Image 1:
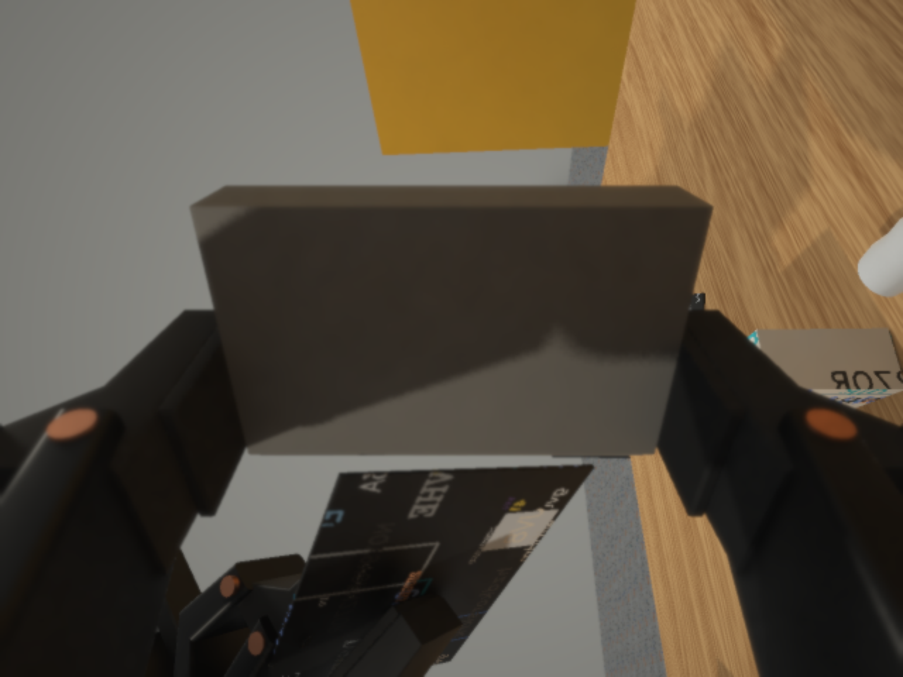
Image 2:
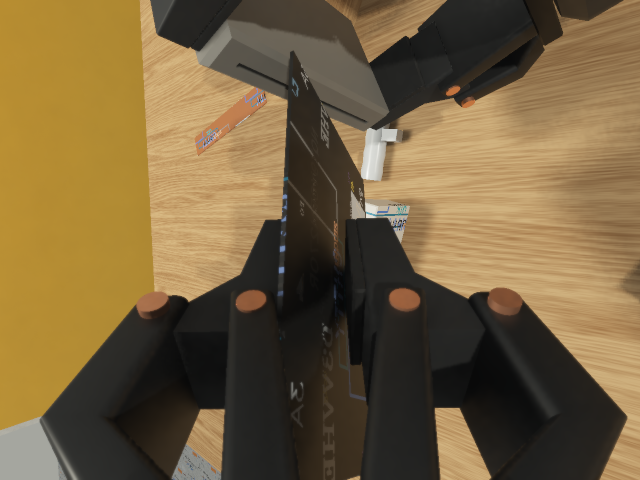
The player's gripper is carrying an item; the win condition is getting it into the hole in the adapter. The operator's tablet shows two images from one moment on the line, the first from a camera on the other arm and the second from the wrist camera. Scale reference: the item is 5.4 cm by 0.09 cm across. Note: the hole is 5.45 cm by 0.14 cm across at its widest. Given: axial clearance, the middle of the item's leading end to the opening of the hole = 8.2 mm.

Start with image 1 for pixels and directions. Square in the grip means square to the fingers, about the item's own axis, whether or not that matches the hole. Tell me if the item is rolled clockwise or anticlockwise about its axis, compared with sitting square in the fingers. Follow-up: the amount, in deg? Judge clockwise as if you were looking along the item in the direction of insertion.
21.9° anticlockwise
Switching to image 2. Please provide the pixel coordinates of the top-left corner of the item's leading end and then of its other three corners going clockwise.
(292, 56), (296, 54), (362, 177), (359, 178)
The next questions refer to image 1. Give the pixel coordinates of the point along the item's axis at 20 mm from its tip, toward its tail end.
(446, 533)
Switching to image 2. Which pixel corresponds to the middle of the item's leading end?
(334, 128)
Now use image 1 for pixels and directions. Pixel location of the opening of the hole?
(456, 434)
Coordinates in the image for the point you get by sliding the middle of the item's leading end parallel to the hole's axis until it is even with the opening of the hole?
(485, 433)
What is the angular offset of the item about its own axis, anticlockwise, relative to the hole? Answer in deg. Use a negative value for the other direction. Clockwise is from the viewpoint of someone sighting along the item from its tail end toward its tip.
-21.0
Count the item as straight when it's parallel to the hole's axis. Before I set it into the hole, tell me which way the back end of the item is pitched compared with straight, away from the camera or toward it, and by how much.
Away from the camera by 3.6°
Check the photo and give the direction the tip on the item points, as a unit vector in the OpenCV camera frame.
[0.35, -0.79, -0.51]
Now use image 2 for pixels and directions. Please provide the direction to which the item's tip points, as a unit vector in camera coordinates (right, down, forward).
[0.00, -0.89, 0.46]
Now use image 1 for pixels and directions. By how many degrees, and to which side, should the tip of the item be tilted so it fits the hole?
20.7° to the left
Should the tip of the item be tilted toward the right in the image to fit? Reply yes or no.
no
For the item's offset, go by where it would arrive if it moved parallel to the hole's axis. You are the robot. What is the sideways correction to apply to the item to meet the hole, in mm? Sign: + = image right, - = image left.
-5.0 mm
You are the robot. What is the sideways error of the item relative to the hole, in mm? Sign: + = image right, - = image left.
+5.0 mm
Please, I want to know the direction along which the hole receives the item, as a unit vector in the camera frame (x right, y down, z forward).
[0.00, -0.88, -0.48]
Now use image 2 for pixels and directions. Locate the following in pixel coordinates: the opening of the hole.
(315, 99)
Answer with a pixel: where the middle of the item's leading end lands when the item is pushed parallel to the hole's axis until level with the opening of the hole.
(325, 105)
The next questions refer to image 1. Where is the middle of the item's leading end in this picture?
(483, 468)
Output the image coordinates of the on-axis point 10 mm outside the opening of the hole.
(456, 477)
